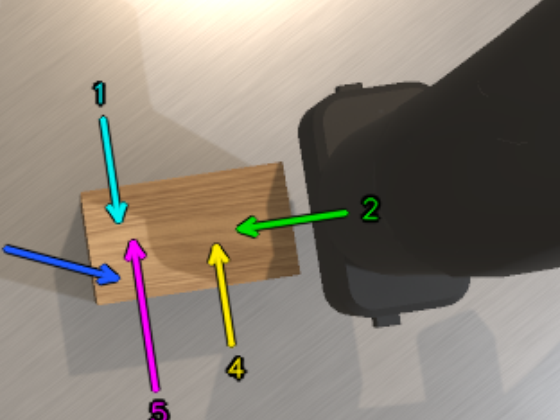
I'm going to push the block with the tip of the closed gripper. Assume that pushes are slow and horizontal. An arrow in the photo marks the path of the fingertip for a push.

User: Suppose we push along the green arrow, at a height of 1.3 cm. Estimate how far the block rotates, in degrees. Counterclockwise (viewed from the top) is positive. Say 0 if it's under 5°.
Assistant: 0

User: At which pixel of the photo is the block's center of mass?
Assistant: [182, 236]

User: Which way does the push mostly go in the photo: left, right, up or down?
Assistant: left

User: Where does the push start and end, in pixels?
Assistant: From [345, 212] to [240, 228]
